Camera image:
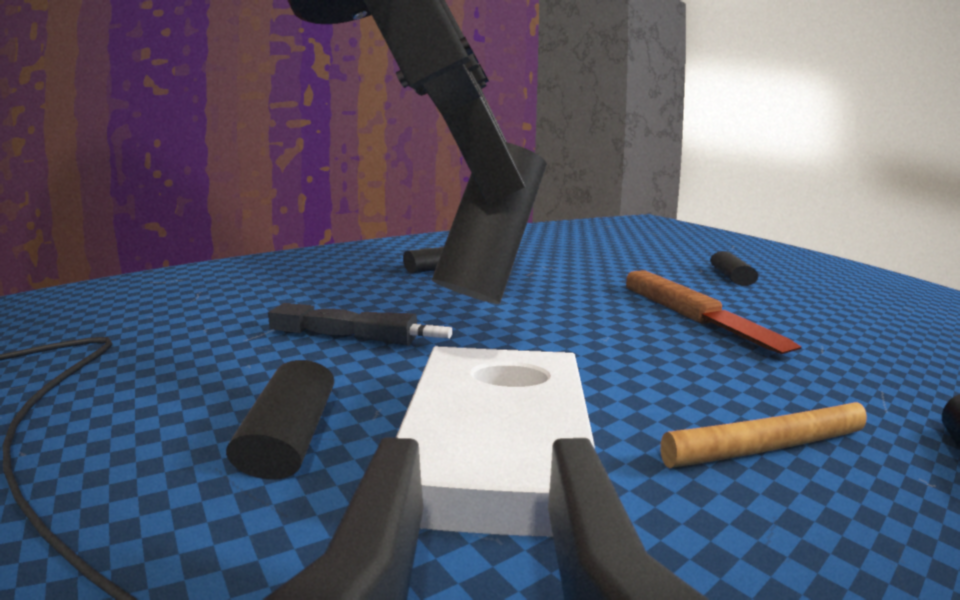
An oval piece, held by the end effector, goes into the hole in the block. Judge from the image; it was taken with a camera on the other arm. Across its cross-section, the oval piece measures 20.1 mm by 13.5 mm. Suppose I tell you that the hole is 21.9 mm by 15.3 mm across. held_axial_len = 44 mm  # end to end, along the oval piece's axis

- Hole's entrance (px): (510, 373)
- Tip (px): (465, 291)
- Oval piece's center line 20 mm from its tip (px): (488, 225)
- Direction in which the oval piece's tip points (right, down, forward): [-0.32, 0.94, -0.14]
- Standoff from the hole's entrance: 24.6 mm
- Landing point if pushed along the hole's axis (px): (464, 372)

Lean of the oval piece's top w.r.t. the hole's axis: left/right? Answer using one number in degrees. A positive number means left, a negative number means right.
-17

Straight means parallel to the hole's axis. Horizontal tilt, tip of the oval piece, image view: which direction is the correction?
Right

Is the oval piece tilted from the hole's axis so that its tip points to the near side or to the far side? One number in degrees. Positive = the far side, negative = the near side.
-26

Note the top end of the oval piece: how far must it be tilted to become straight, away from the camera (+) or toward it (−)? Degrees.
-26°

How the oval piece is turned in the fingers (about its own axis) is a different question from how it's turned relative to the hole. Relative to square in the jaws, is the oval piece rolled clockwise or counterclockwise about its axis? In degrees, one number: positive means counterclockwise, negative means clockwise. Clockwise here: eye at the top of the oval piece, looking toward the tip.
-4

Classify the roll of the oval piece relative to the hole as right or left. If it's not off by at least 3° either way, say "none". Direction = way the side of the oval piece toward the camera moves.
none
